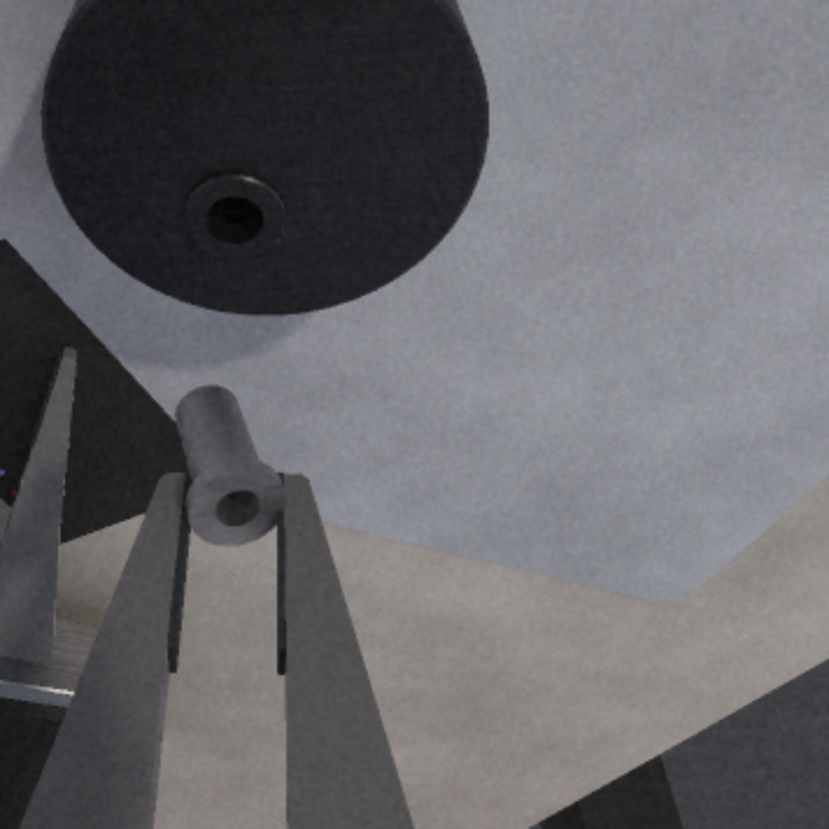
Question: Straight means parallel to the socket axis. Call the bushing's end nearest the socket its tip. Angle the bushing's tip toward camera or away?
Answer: toward

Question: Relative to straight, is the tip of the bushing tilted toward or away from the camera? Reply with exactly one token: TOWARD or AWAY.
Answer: AWAY

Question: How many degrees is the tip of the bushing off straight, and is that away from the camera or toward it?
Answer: 11°, away from the camera

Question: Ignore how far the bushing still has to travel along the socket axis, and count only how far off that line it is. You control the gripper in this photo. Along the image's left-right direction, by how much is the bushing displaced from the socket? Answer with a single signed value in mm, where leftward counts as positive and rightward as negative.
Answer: +2 mm

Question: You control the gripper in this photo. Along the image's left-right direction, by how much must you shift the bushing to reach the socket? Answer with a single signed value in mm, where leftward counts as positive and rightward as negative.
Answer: -2 mm

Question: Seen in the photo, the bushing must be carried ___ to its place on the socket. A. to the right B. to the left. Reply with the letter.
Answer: A

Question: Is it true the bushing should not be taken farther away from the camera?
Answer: Yes

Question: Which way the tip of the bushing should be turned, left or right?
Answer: It should be turned to the right.

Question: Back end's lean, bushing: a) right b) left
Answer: a
